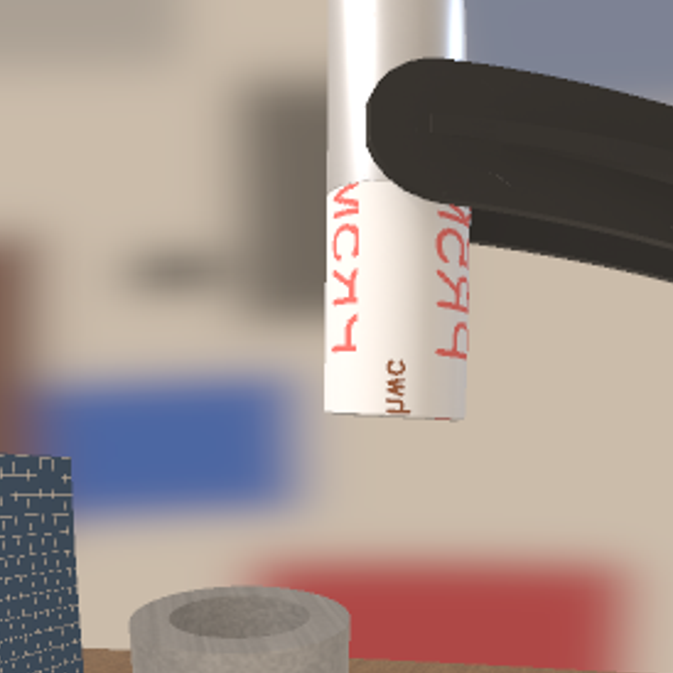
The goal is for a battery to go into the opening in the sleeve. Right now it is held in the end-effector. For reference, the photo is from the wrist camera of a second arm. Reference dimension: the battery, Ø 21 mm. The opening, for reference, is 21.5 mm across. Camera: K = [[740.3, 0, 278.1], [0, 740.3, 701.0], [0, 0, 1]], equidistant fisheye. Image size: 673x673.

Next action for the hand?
Shift the battery 23 mm to the left and 6 mm toward the viewer. Then push it straight in.
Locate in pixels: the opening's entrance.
(239, 615)
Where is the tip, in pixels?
(394, 416)
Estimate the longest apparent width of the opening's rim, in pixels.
141 px
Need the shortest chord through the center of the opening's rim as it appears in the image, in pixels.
43 px
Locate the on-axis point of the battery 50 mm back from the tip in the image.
(398, 105)
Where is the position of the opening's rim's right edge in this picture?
(310, 615)
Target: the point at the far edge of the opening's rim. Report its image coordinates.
(245, 595)
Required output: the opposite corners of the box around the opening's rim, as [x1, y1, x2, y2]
[169, 595, 309, 638]
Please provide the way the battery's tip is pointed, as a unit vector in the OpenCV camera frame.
[-0.01, 0.92, 0.39]
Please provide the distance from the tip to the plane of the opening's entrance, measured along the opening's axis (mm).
30 mm
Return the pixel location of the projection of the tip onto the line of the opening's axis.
(236, 416)
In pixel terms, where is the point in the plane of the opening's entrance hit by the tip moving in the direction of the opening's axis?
(387, 606)
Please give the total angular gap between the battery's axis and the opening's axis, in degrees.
1°
